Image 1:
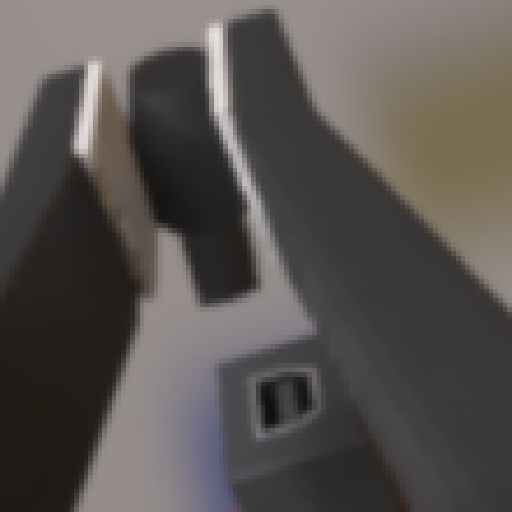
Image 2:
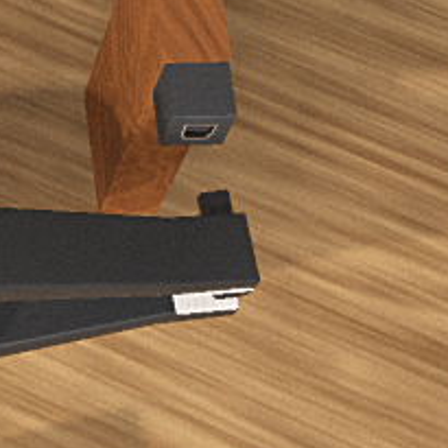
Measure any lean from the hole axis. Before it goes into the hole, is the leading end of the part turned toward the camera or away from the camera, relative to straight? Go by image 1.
toward
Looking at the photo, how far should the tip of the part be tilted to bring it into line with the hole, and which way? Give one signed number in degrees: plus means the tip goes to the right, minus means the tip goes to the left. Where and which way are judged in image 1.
8°
